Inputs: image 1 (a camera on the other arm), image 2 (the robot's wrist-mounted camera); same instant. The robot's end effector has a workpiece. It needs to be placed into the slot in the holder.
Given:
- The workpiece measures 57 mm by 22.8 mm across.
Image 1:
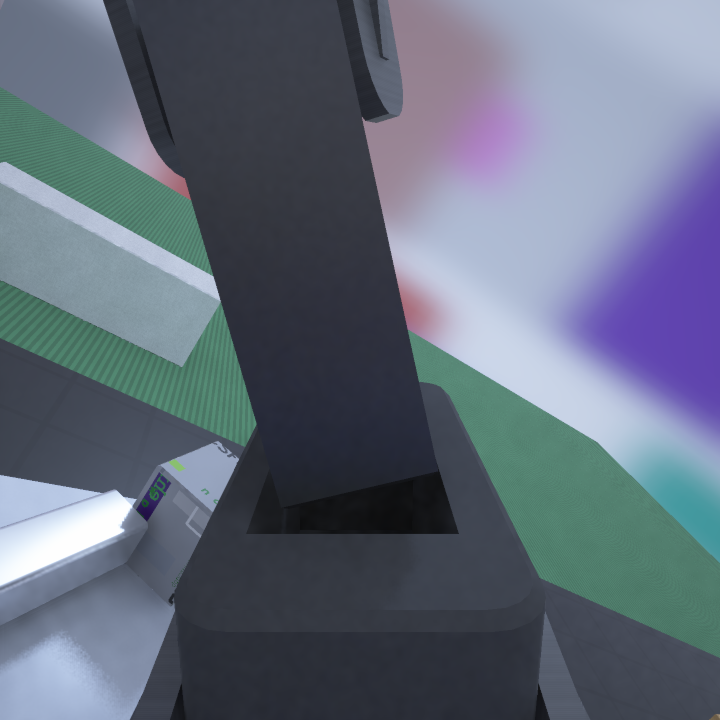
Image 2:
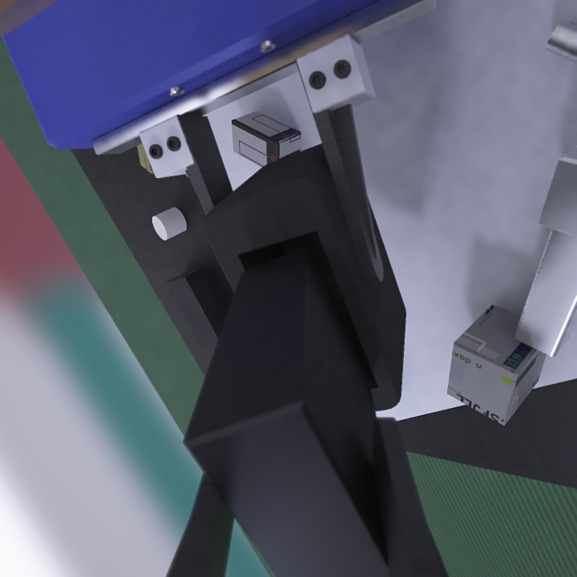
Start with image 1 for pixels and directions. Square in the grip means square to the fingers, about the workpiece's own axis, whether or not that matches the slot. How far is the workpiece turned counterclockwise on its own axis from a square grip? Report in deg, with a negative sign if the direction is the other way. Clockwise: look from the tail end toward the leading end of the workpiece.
24

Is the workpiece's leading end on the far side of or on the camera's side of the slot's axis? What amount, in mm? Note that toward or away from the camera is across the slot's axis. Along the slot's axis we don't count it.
0 mm

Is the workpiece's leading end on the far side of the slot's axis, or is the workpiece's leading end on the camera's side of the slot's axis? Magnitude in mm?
0 mm

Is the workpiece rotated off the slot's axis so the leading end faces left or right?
right

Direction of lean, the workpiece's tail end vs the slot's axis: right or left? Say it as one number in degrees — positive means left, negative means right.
13

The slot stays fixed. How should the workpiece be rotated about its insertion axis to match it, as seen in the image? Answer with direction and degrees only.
clockwise 3 degrees
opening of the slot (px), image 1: (354, 444)
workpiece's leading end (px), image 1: (354, 425)
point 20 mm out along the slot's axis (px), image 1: (354, 341)
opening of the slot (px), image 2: (310, 323)
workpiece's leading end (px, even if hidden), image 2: (308, 330)
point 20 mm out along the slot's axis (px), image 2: (297, 358)
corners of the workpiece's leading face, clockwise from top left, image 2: (245, 273), (304, 248), (366, 381), (312, 400)
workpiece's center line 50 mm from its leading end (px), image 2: (309, 431)
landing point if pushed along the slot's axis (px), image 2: (311, 324)
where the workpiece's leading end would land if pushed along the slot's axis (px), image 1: (354, 443)
